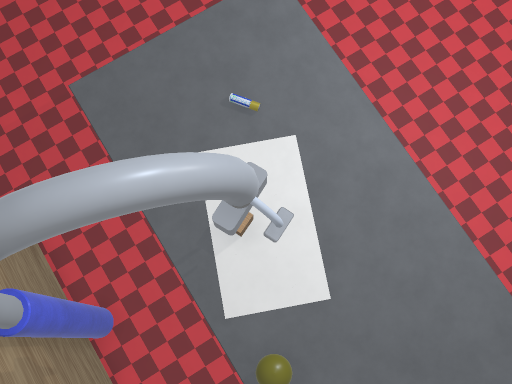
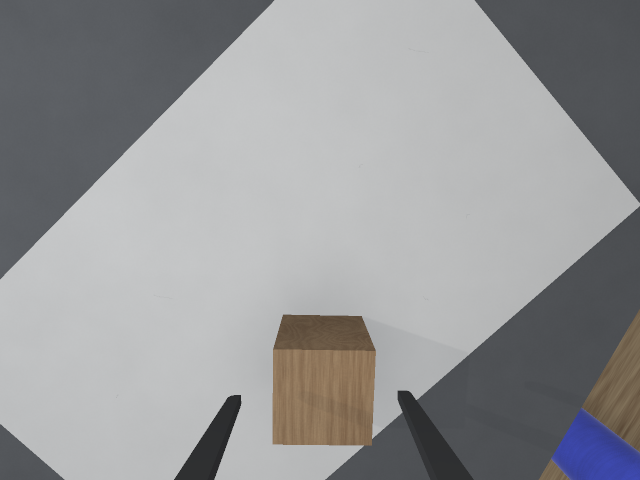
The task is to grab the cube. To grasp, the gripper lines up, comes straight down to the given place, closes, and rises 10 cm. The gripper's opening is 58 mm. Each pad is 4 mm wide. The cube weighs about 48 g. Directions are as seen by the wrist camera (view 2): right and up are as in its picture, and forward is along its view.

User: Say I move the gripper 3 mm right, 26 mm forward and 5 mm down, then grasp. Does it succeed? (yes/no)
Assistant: yes

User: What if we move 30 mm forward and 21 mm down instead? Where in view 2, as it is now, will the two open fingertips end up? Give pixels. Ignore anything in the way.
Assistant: [256, 414] and [382, 410]

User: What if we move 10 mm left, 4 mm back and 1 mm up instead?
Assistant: [210, 401] and [372, 396]

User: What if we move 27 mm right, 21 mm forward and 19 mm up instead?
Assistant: [316, 332] and [449, 328]

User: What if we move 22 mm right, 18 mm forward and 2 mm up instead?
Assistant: [303, 373] and [439, 369]

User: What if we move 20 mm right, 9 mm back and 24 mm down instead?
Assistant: [293, 479] and [461, 474]

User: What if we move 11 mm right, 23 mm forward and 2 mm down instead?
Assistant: [278, 379] and [410, 375]
